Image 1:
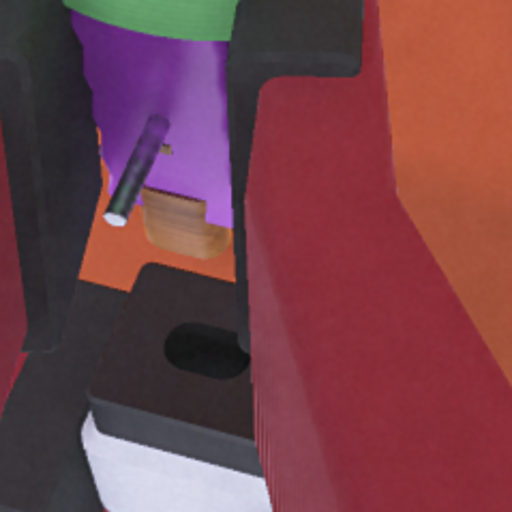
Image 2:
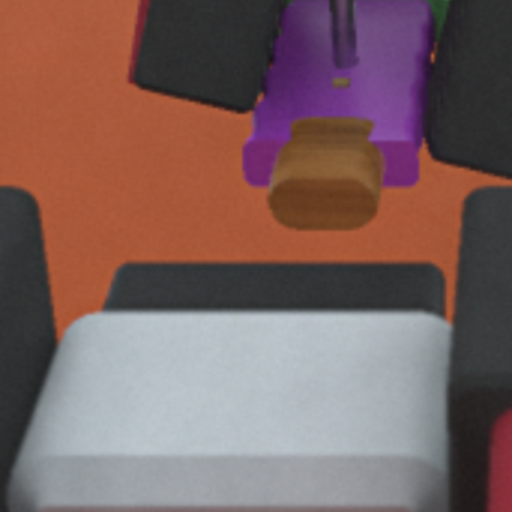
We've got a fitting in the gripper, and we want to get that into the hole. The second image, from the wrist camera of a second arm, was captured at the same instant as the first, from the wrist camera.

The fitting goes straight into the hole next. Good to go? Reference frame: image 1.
Yes. It's lined up and straight, so slide it straight in.
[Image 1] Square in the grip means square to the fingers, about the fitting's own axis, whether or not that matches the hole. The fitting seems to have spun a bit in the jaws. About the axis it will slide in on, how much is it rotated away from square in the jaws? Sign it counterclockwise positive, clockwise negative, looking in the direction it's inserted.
-15.4°
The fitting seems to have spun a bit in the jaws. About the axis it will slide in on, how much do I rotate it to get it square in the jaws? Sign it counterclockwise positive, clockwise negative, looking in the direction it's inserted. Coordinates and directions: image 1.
15.4°
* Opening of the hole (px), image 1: (207, 350)
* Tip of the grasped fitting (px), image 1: (188, 234)
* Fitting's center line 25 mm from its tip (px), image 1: (159, 50)
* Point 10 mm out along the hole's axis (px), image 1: (199, 296)
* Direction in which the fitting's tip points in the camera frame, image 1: [-0.03, 0.63, 0.78]
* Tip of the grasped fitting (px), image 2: (322, 204)
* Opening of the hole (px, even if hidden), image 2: (287, 374)
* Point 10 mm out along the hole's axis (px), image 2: (304, 289)
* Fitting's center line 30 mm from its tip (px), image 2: (359, 22)
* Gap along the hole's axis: 21 mm
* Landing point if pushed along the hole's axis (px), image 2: (289, 370)
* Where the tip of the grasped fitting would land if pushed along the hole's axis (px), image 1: (208, 353)
